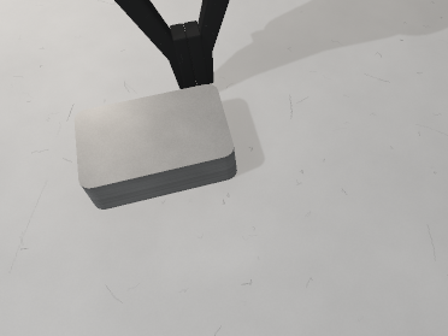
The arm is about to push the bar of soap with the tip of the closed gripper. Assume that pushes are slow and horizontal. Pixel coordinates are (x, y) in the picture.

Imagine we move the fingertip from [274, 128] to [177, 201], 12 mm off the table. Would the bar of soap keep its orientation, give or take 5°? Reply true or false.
false
